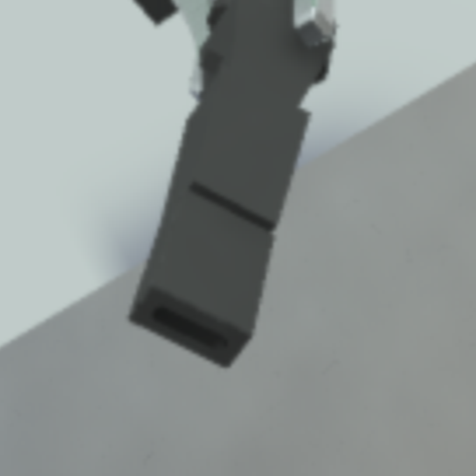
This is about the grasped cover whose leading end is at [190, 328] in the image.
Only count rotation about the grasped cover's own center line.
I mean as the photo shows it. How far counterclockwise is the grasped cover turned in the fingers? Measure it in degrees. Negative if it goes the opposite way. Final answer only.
23

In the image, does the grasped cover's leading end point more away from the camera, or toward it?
toward

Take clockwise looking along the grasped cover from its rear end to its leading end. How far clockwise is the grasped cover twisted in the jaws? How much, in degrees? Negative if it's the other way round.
23
